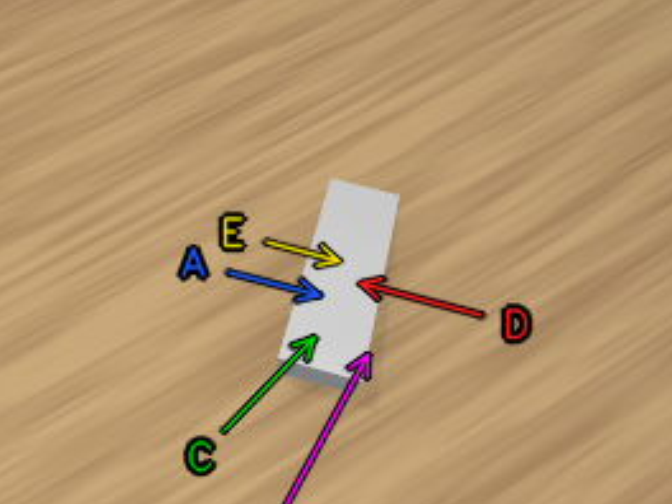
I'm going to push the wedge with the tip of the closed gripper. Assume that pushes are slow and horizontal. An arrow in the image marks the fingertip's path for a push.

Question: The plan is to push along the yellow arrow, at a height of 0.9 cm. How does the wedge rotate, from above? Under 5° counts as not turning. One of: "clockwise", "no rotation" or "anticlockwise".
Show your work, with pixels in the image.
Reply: The push goes from (266, 242) to (338, 260).
In the image, it goes mostly right.
The center of mass is at (336, 301).
The push's line passes above the center of mass.
Pushing right, above the center of mass, turns it clockwise.
Answer: clockwise
